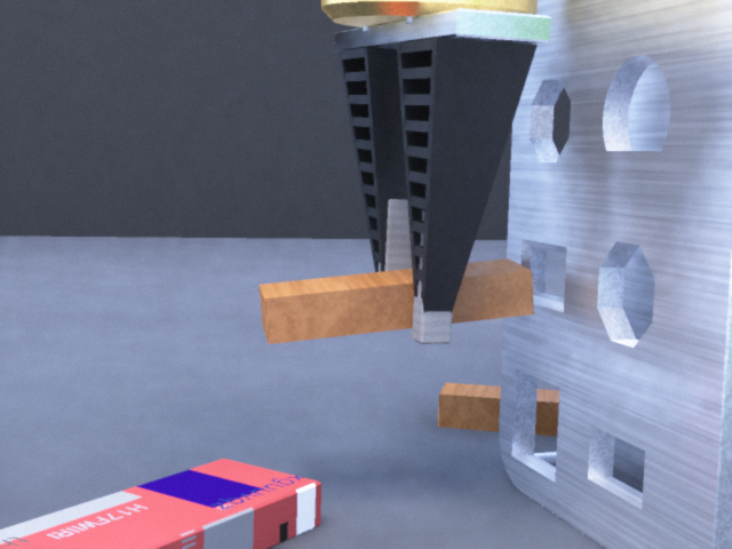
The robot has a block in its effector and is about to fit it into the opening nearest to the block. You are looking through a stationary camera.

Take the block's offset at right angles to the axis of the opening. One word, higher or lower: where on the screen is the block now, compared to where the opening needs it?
lower
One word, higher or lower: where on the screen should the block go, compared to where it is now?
higher
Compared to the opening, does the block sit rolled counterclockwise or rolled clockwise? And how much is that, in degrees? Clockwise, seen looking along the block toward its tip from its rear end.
2.6° clockwise
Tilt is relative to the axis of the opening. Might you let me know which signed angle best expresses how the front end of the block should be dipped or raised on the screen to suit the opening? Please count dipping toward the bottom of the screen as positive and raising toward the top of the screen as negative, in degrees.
+5.6°
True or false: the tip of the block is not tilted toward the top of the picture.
False
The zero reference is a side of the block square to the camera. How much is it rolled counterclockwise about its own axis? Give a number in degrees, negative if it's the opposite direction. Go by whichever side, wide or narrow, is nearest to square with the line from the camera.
-12.0
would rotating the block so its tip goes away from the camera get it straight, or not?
yes
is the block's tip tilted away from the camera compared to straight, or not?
no
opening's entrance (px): [541, 274]
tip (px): [521, 285]
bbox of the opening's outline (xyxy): [522, 246, 562, 304]
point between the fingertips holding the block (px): [411, 329]
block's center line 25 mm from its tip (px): [433, 295]
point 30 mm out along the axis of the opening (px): [442, 274]
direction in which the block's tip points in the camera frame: [0.98, -0.10, 0.15]
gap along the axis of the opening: 6 mm
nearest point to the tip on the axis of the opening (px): [521, 274]
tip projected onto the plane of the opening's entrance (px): [541, 285]
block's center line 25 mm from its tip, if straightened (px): [438, 286]
